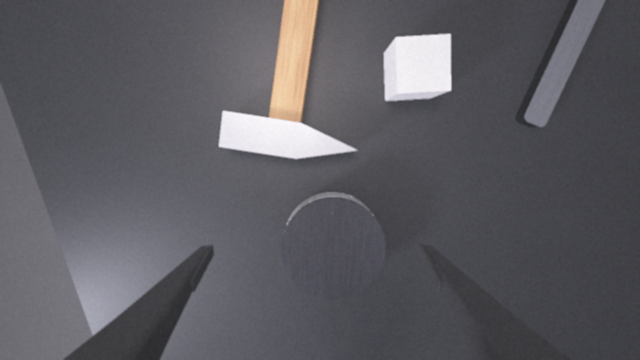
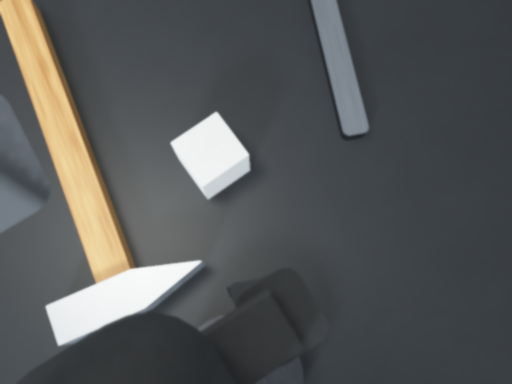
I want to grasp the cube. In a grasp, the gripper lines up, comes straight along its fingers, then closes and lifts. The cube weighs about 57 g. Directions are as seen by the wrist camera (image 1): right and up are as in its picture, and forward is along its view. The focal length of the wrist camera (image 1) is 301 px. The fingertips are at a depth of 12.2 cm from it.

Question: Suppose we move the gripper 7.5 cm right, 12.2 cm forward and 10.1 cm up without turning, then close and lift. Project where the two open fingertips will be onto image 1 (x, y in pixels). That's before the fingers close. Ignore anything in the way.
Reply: (359, 89) and (462, 89)

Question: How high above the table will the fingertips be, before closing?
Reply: 2.0 cm

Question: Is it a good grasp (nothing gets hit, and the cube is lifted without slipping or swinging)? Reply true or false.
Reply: true

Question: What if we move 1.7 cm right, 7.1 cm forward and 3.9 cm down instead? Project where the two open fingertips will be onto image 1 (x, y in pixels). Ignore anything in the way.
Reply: (279, 284) and (408, 284)

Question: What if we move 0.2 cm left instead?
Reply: (209, 249) and (414, 248)

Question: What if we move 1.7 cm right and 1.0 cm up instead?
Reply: (255, 224) and (459, 223)
